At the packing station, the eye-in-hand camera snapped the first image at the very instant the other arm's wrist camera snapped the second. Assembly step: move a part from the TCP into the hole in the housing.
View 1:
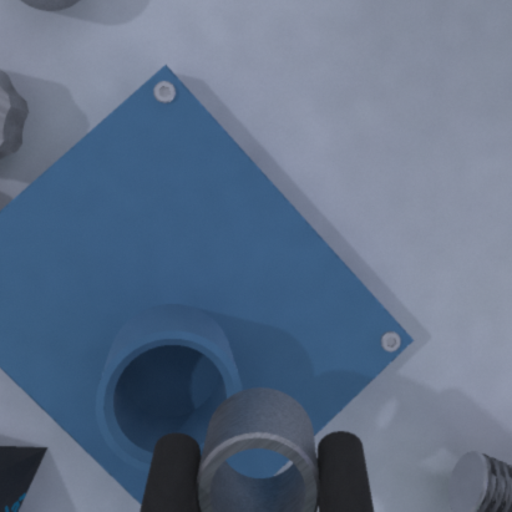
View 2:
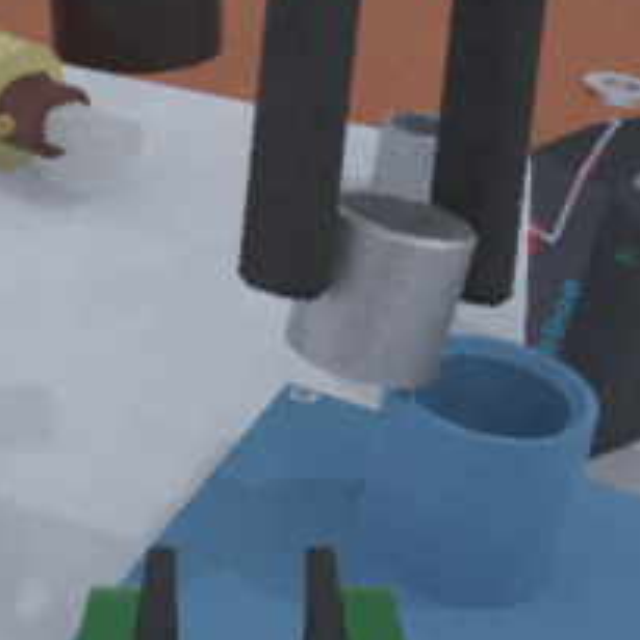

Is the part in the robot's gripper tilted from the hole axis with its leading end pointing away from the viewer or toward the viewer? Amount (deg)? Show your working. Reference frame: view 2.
If it were straight, the part would be seen about 61° from end-on
It's seen about 69° from end-on
Its back end leans 69 - 61 = 8° away from the viewer, so its leading end points toward the viewer
Answer: 8° toward
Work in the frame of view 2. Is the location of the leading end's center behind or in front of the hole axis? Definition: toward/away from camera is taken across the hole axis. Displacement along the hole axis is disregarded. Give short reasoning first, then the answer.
View 2: leading end at [361, 351], hole at [491, 385]
View 1: leading end at [260, 439], hole at [170, 402]
Let g be the gap along the axis, d the offset away from view 2's camera, and s the offset to the right in view 2
s ≈ -21.4 mm
In view 2 it looks 0.4 mm out along the axis: 0.87 g + 0.48 d + 0.03 s = 0.4
In view 1 it looks 20.7 mm across the axis (right is positive): -0.59 d - 0.8 s = 20.7
Solving: g = 4.5 mm, d = -6.1 mm
Answer: In front
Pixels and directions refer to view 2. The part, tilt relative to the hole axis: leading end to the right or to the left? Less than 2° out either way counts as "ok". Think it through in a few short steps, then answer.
Leading end at [361, 351]
20 mm back along its center line: [392, 236]
If it were straight, that would be at [380, 239]
The difference has a component of 10.4 px to the right
At about 6.49 px/mm, that's 10.4 / 6.49 = 1.6 mm
Its back end leans asin(1.6 / 20) = 5° that way, so its leading end points to the left
Answer: Left
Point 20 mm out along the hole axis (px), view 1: [170, 436]
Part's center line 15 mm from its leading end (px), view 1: [258, 471]
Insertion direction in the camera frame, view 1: [-0.16, -0.05, 0.99]
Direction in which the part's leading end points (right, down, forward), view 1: [-0.01, -0.11, 0.99]
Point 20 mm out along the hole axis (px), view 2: [515, 276]
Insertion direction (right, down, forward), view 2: [-0.11, 0.92, 0.38]
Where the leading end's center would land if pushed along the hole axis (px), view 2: [357, 375]
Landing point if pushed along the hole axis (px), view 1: [258, 432]
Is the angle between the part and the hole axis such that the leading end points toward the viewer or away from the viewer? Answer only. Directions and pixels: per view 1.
Toward
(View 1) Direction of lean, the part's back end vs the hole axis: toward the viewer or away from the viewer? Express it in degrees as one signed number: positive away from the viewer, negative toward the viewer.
2
